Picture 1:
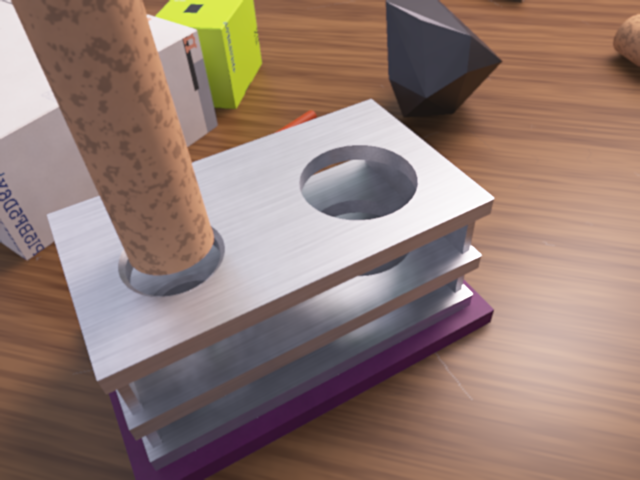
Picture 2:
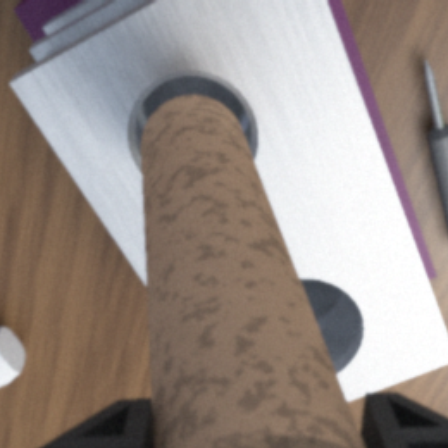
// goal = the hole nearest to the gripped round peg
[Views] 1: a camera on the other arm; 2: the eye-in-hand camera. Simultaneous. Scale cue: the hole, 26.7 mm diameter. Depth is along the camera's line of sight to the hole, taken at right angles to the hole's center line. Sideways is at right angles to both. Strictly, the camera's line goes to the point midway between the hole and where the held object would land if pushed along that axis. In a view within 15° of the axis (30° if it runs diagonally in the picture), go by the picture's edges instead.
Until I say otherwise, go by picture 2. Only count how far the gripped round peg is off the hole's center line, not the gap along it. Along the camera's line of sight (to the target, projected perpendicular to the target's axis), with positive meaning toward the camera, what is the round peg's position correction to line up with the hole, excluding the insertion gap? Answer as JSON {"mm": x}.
{"mm": 1}
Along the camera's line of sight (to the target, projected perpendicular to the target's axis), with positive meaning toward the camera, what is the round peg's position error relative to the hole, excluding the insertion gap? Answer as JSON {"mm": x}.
{"mm": -1}
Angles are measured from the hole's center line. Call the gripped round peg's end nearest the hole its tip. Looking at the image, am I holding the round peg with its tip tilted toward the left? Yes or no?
Yes
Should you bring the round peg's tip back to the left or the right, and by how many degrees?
The right, 4.2°
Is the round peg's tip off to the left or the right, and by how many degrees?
The left, 4.2°
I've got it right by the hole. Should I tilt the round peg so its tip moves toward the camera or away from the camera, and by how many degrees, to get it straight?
Tip toward the camera, 2.9°
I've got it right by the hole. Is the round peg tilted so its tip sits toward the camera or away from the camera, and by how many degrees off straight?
Tip away from the camera, 2.9°
